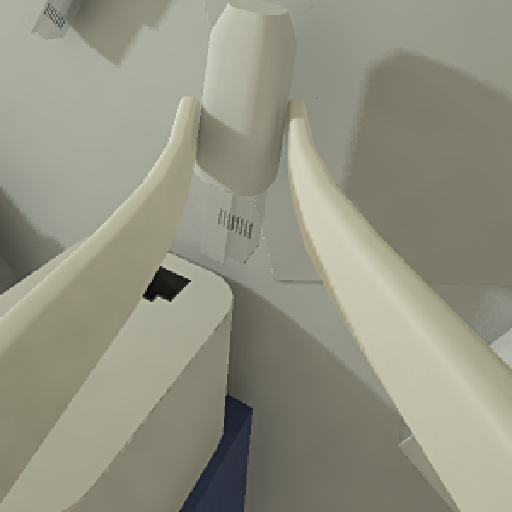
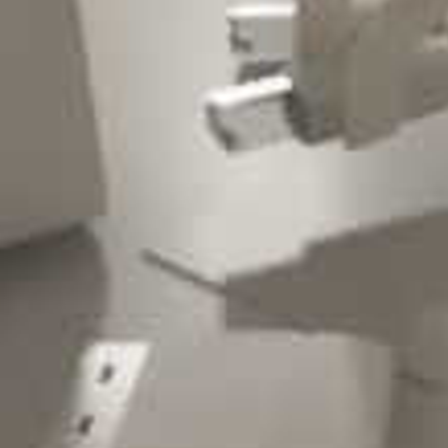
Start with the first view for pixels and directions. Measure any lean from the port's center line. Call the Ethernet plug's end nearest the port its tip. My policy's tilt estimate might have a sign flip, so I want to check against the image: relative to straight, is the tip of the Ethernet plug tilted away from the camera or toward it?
The tip is tilted away from the camera.
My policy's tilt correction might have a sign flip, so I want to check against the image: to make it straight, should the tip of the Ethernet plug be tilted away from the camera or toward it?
The tip should be tilted toward the camera.
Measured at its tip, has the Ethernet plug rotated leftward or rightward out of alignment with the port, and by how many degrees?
Leftward, 3°
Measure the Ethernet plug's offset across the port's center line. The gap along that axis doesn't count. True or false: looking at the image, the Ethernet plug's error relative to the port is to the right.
True
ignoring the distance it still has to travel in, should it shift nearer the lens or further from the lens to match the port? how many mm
further from the lens, 16.9 mm
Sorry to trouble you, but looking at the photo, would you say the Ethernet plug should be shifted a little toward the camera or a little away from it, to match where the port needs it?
away
